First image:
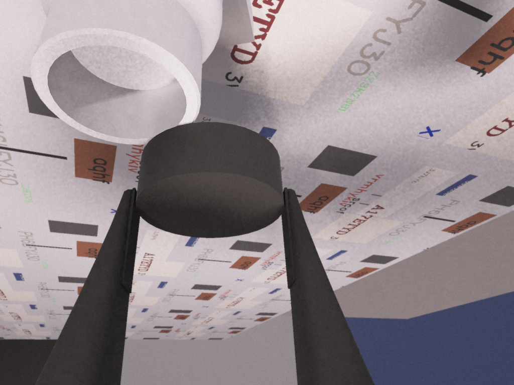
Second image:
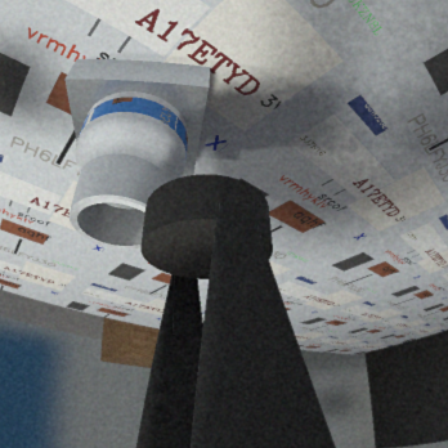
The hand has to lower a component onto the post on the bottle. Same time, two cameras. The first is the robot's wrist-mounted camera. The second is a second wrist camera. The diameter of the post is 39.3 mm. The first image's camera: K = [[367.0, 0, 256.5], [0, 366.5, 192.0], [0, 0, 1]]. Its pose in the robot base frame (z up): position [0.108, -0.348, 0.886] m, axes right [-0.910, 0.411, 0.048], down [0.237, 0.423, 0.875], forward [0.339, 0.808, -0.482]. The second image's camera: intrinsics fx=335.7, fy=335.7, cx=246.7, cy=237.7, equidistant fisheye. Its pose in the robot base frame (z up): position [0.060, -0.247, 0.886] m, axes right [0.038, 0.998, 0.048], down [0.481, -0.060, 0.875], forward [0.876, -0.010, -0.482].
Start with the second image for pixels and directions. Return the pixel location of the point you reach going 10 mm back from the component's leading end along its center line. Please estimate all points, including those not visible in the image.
(206, 237)
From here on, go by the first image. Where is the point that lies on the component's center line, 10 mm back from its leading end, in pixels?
(211, 192)
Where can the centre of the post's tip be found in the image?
(120, 99)
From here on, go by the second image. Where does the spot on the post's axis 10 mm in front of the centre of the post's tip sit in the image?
(113, 249)
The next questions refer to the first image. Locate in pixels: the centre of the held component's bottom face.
(212, 165)
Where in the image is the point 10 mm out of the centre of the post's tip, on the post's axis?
(115, 131)
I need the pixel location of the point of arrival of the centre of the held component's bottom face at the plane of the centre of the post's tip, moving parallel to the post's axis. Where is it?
(212, 165)
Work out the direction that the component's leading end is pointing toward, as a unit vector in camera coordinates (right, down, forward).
[-0.05, -0.87, 0.48]
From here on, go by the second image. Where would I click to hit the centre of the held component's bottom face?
(207, 213)
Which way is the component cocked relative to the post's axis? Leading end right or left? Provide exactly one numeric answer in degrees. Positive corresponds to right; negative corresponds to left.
0
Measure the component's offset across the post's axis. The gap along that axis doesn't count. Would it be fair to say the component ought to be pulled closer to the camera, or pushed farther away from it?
pushed
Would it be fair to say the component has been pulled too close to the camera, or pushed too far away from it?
pulled
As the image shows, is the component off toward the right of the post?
Yes
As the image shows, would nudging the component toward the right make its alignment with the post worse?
Yes
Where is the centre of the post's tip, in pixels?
(116, 226)
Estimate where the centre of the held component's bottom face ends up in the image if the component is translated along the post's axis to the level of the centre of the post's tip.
(207, 212)
